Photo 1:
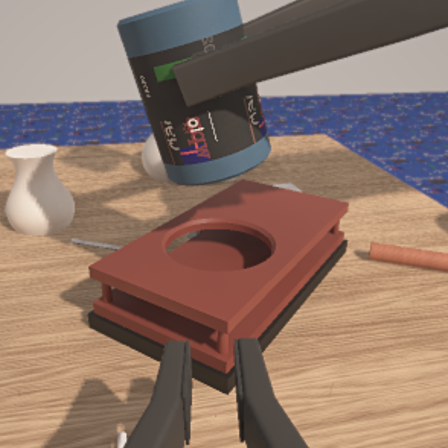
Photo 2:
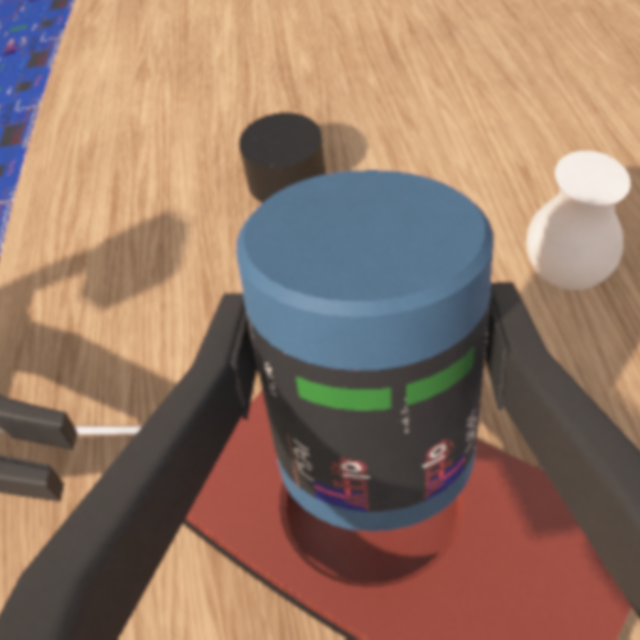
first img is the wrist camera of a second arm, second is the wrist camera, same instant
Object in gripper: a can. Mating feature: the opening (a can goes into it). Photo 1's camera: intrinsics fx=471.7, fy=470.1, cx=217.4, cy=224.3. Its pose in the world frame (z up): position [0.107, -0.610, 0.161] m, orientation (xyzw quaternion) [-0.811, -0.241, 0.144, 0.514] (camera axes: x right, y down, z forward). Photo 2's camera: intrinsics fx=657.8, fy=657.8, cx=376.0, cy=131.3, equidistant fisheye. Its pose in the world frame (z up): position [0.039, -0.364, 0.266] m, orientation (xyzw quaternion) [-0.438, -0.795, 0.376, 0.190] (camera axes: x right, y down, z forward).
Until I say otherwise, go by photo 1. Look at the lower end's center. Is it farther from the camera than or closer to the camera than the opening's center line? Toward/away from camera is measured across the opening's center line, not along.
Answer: Farther
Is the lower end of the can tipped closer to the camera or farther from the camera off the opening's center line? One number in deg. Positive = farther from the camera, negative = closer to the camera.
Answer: 1
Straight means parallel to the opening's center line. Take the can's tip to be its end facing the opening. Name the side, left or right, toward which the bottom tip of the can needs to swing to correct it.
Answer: left
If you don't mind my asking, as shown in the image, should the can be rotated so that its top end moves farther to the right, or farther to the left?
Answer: Its top end should move 16° farther to the right.
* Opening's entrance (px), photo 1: [218, 241]
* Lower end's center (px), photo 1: [219, 164]
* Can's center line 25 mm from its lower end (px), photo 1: [206, 118]
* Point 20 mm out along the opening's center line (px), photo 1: [219, 209]
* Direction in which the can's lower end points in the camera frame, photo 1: [0.26, 0.87, 0.43]
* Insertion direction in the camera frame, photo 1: [-0.01, 0.90, 0.43]
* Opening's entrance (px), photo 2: [371, 500]
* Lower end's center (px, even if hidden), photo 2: [376, 454]
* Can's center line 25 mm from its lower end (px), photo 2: [373, 397]
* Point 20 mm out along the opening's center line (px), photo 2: [369, 482]
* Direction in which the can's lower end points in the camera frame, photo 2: [0.03, 0.91, 0.41]
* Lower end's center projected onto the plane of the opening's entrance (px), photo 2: [380, 499]
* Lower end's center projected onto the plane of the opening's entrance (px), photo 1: [218, 239]
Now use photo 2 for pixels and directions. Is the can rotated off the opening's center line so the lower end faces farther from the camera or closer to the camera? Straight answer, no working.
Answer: Closer
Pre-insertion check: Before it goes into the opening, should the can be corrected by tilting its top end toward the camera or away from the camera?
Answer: Its top end should be tilted 16° toward the camera.
